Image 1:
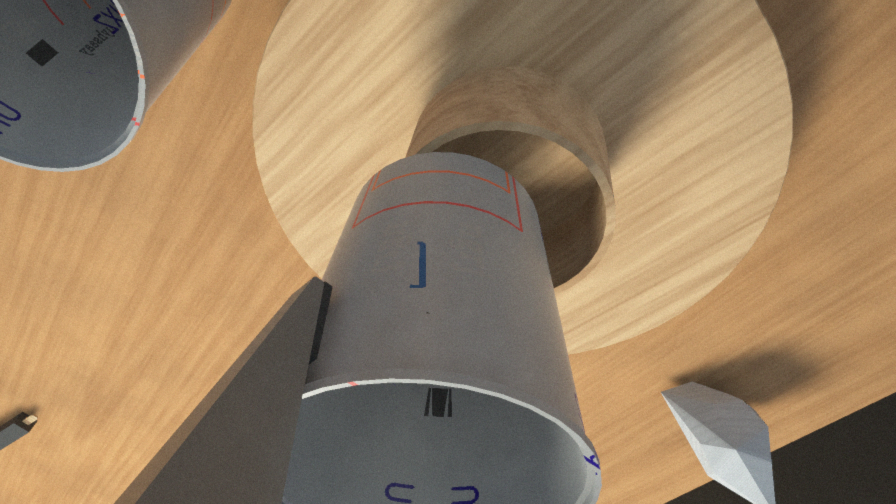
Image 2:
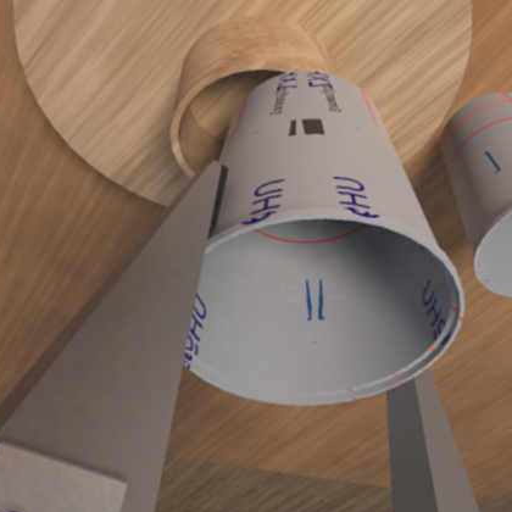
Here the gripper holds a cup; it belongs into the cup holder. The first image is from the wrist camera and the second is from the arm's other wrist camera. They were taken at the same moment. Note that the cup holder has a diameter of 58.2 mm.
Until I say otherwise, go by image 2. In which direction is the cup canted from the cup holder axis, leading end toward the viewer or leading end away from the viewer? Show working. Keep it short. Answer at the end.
If it were straight, the cup would be seen about 39° from end-on
It's seen about 35° from end-on
Its back end leans 39 - 35 = 4° toward the viewer, so its leading end points away from the viewer
Final answer: away
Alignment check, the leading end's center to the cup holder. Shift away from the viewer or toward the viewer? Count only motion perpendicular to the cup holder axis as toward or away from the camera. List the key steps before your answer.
Image 2: leading end at (307, 138), cup holder at (262, 140)
Image 1: leading end at (444, 230), cup holder at (501, 222)
Let g be the gap along the axis, d the offset away from image 2's camera, and s the offset to the right in image 2
s ≈ 15.8 mm
In image 2 it looks -0.1 mm out along the axis: 0.62 g + 0.78 d - 0.05 s = -0.1
In image 1 it looks 3.7 mm out along the axis: 0.59 g - 0.81 d + 0.04 s = 3.7
Solving: g = 3.1 mm, d = -1.6 mm
Final answer: away
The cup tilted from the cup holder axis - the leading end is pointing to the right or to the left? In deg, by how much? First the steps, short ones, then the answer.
Leading end at (307, 138)
50 mm back along its center line: (312, 241)
If it were straight, that would be at (323, 249)
The difference has a component of 10.7 px to the left
At about 3.63 px/mm, that's 10.7 / 3.63 = 2.9 mm
Its back end leans asin(2.9 / 50) = 3° that way, so its leading end points to the right
Final answer: 3° right
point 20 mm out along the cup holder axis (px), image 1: (497, 267)
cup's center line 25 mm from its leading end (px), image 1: (438, 294)
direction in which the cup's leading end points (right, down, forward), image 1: [0.05, -0.67, 0.74]
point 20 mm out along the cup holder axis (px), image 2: (263, 178)
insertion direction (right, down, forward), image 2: [-0.12, -0.62, 0.78]
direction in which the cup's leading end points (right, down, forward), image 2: [-0.06, -0.57, 0.82]
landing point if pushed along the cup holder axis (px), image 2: (306, 132)
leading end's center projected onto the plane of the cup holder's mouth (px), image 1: (446, 224)
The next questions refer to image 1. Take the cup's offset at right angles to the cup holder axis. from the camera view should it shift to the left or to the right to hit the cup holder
to the right
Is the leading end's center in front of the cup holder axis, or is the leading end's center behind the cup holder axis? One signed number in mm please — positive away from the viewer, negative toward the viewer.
+3.5
